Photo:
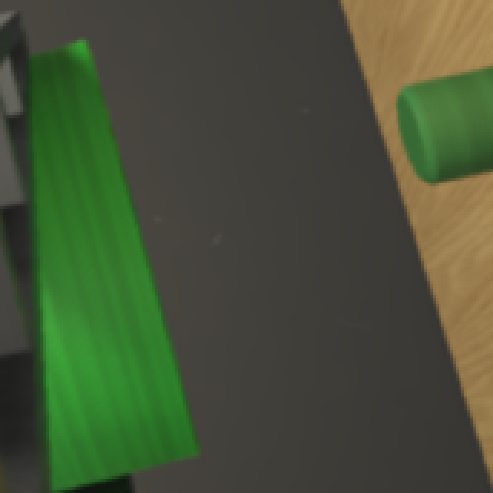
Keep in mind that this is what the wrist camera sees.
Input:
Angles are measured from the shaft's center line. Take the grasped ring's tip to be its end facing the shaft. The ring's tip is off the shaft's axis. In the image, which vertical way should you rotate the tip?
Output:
Down

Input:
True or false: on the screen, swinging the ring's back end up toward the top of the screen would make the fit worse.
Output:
False

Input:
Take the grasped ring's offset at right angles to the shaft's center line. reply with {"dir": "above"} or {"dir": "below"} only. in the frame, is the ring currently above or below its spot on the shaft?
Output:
{"dir": "below"}

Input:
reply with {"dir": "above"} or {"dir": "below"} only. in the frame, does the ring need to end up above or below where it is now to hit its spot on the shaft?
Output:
{"dir": "above"}

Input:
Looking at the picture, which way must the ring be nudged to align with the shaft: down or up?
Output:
Up
